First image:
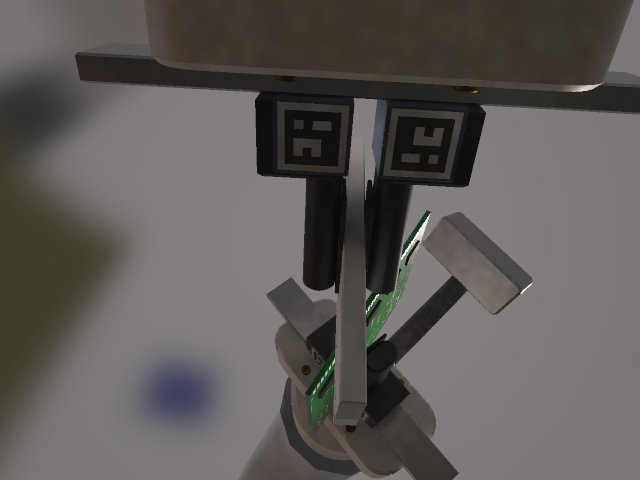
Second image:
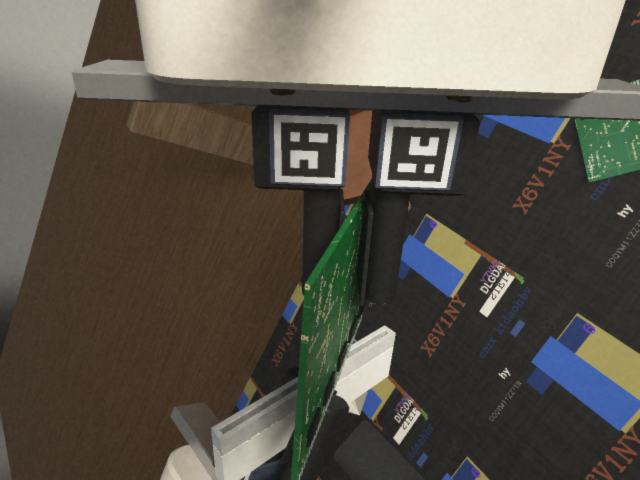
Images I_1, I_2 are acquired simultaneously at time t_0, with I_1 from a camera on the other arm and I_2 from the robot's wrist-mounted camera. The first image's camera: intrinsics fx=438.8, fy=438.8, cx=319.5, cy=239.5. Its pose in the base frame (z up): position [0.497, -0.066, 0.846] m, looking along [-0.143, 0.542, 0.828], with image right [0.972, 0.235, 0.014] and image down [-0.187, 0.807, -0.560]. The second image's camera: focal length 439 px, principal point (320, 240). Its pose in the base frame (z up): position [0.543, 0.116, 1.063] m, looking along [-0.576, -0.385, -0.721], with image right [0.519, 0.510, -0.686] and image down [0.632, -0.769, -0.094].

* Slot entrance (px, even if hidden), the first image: (346, 287)
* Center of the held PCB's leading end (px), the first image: (375, 291)
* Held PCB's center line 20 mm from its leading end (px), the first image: (369, 316)
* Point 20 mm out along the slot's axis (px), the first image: (341, 313)
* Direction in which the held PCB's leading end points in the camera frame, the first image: [0.00, -0.54, -0.84]
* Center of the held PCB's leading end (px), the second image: (333, 385)
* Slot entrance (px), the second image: (316, 373)
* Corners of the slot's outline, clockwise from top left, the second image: (223, 426), (383, 330), (387, 333), (226, 431)
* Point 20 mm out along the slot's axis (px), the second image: (319, 329)
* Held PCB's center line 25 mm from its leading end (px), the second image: (341, 328)
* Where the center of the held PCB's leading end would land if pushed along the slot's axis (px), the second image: (333, 390)
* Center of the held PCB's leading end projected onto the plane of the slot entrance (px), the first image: (376, 288)

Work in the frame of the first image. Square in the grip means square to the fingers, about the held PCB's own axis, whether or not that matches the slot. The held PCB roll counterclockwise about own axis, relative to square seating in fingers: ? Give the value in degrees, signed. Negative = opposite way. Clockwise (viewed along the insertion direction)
-17

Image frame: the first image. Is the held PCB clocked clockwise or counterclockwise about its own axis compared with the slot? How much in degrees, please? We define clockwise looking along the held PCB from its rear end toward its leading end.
Counterclockwise, 31 deg

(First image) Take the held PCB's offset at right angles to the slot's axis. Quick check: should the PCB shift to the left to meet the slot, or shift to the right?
It should shift to the left.

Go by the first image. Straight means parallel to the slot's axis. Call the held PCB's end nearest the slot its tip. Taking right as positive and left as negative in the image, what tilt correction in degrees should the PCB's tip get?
2°

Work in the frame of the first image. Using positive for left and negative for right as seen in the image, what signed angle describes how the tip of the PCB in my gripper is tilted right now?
2°

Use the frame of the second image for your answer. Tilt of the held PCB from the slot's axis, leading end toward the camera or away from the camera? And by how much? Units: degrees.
Away, 1 deg
